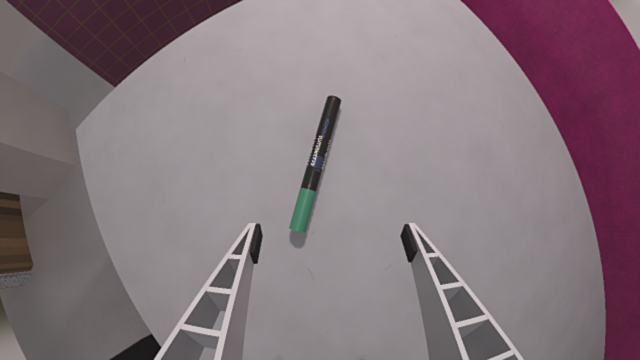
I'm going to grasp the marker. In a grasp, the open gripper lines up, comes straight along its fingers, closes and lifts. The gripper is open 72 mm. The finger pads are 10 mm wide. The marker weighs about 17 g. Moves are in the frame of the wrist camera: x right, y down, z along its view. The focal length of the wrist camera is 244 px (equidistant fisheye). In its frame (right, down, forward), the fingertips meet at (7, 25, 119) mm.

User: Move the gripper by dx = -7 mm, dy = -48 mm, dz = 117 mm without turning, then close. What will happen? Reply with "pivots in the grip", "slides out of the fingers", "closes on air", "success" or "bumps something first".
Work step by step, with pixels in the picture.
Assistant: Open fingertips: (282, 156) and (355, 157)
Their height above the table: 11 mm
Way in: clear.
The fingers overlap it by 12 mm from their tips.
Width at the pads: 16 mm
Once gripped, the pads press on it about 20° from head-on.
Weight: about 17 g
Center of mass: (316, 161)
The pads can hold that.
Answer: success
